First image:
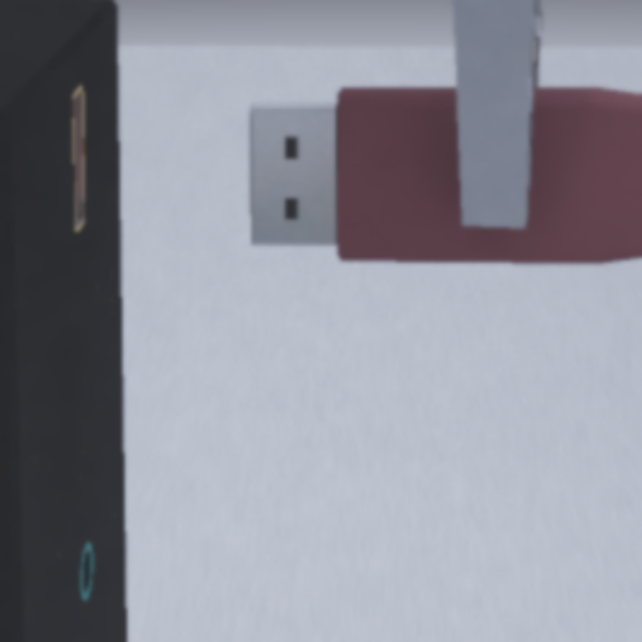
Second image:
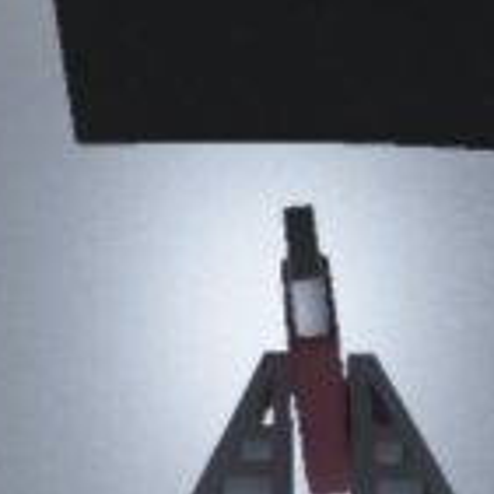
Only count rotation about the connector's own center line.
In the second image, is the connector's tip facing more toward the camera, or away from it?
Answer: Toward
